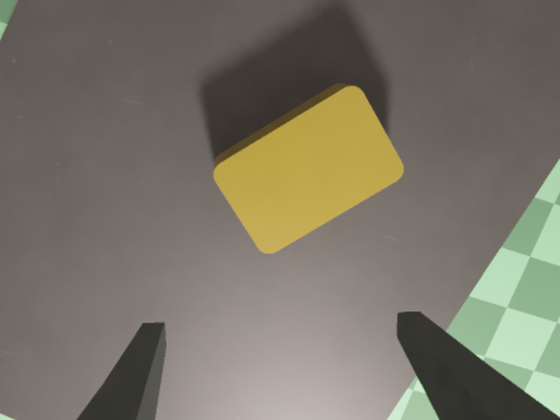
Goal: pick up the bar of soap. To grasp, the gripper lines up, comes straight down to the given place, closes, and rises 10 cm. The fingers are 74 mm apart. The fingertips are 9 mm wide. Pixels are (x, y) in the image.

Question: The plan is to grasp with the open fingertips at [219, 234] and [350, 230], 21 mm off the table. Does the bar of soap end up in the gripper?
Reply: No
